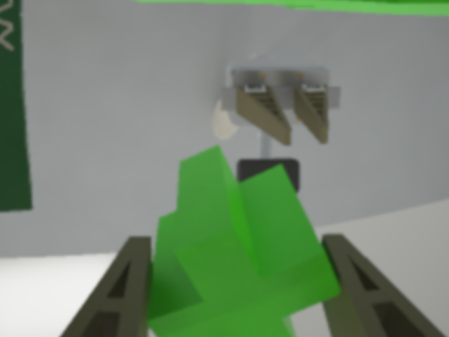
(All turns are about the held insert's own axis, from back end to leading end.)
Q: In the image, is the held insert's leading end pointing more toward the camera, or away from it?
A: away
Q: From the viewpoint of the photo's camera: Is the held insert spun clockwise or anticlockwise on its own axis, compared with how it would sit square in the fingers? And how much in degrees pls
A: anticlockwise, 26 deg
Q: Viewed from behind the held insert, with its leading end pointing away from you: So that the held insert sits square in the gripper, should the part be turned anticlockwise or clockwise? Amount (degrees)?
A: clockwise, 26 deg
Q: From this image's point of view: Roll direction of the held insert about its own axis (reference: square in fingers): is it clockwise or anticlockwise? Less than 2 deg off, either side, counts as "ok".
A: anticlockwise
